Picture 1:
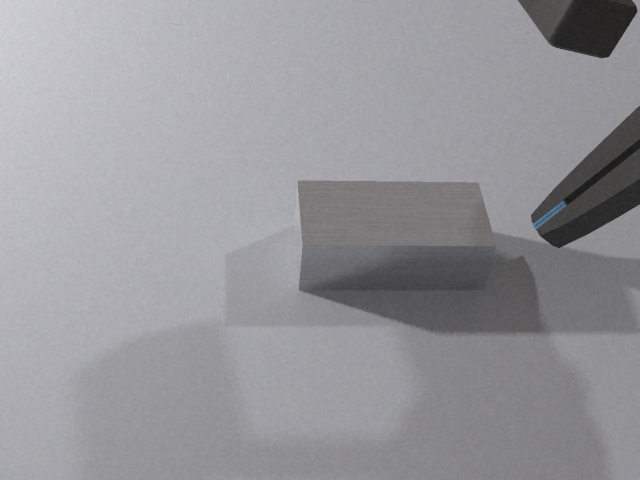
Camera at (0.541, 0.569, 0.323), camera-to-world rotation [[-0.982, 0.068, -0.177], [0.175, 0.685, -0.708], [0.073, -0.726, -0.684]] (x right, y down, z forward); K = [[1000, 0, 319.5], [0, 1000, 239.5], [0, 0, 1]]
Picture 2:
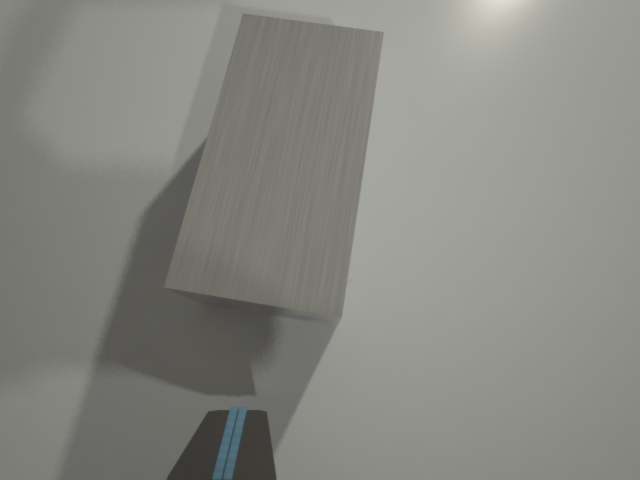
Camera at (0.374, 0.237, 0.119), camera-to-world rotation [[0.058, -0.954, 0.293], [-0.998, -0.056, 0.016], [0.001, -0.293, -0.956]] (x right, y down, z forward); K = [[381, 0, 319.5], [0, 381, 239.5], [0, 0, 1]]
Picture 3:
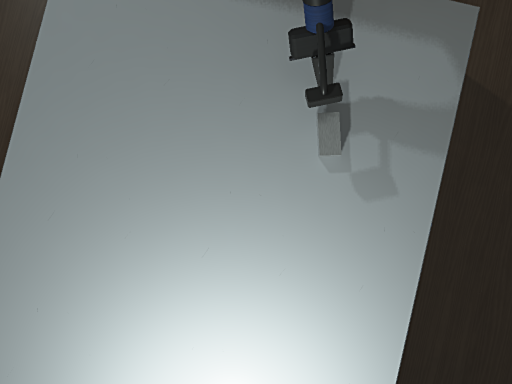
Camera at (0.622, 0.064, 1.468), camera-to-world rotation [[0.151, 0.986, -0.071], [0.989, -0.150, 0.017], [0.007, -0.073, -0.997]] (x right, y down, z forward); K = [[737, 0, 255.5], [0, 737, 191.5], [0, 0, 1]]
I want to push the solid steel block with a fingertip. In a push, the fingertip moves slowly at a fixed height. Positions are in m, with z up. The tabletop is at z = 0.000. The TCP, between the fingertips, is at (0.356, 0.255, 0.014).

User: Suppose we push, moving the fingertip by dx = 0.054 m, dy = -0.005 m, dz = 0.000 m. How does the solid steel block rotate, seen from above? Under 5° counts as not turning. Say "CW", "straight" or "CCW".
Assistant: straight
